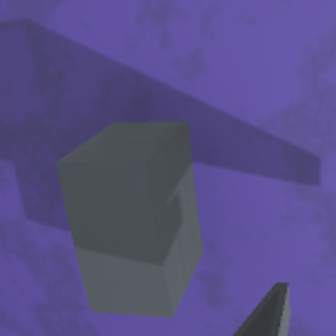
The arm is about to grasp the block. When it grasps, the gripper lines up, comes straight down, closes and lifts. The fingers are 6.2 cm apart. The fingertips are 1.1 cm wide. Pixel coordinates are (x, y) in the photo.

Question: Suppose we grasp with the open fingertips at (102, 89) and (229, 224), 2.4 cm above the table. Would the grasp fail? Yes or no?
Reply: Yes
